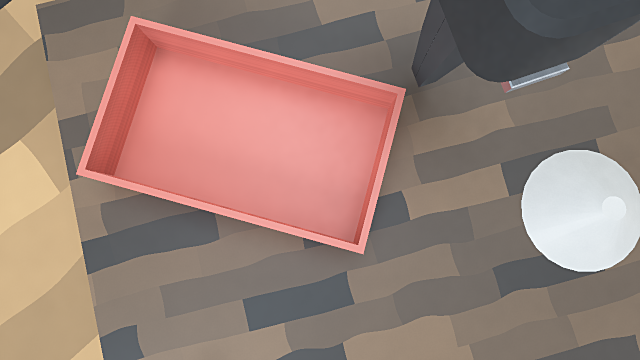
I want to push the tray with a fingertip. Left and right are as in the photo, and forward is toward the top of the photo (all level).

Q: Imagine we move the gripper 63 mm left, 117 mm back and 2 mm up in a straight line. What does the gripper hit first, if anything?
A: The tray
